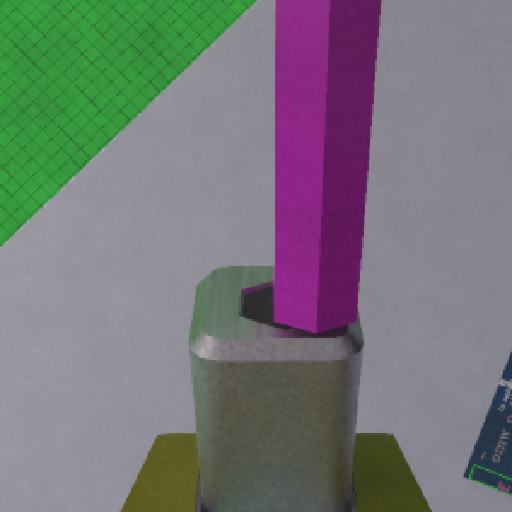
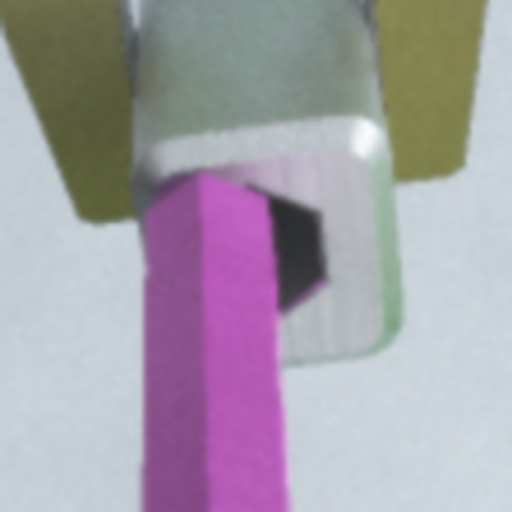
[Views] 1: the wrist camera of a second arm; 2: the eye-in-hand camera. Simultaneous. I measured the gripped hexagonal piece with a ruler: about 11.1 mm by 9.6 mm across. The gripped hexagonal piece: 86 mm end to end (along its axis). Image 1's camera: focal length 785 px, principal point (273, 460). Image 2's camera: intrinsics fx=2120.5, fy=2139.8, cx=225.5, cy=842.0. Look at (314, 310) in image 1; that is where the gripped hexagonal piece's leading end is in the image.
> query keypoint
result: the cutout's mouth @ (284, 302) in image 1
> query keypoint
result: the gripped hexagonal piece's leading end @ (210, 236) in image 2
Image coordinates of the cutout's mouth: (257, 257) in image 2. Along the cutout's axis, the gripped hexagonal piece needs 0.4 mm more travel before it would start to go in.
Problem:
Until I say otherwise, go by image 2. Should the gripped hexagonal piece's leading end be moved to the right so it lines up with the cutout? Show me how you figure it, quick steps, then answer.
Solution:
Tip at (210, 236), cutout at (257, 257)
Gap along the axis ≈ 0.4 mm
Pushed straight in, it lands at (210, 234)
Its miss has a component of 46.2 px to the left
Scale that way ≈ 12.48 px/mm
Offset = 46.2 / 12.48 = 3.7 mm
Answer: yes
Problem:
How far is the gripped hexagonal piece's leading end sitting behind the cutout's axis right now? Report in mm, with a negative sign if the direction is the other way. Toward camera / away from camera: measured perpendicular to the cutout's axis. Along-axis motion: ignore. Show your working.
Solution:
Image 2: tip at (210, 236), cutout at (257, 257)
Image 1: tip at (314, 310), cutout at (284, 302)
Let g be the gap along the axis, d the offset away from image 2's camera, and s the offset to the right in image 2
s ≈ -3.7 mm
In image 2 it looks -1.8 mm out along the axis: 0.44 g + 0.9 d + 0.02 s = -1.8
In image 1 it looks -0.9 mm out along the axis: 0.87 g + 0.5 d + 0.03 s = -0.9
Solving: g = 0.3 mm, d = -2.1 mm
Answer: -2.1
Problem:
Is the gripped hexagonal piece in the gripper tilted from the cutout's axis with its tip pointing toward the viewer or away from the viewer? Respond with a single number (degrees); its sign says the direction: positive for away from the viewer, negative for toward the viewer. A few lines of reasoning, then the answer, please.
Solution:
Tip at (210, 236)
30 mm back along its center line: (217, 451)
If it were straight, that would be at (215, 434)
The difference has a component of 16.9 px away from the viewer
At about 12.68 px/mm, that's 16.9 / 12.68 = 1.3 mm
Its back end leans asin(1.3 / 30) = 2° that way, so its tip points toward the viewer
Answer: -2
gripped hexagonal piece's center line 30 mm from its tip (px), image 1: (325, 28)
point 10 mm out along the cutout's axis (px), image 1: (285, 225)
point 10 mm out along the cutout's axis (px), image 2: (261, 317)
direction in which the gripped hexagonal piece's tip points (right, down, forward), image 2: [-0.02, -0.70, 0.72]
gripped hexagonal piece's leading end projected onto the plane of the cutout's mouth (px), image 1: (314, 313)
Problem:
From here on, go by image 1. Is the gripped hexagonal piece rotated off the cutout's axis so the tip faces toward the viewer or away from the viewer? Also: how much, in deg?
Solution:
toward, 3°
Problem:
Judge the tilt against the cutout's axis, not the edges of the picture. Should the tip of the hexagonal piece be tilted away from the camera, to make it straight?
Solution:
Yes
